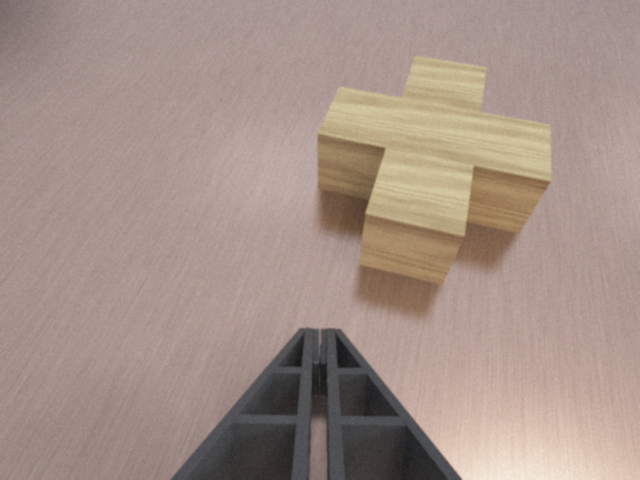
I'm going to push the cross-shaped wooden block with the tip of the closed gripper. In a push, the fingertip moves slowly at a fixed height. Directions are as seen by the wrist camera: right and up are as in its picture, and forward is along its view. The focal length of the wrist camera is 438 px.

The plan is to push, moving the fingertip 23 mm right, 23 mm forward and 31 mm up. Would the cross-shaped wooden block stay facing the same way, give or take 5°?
Yes.
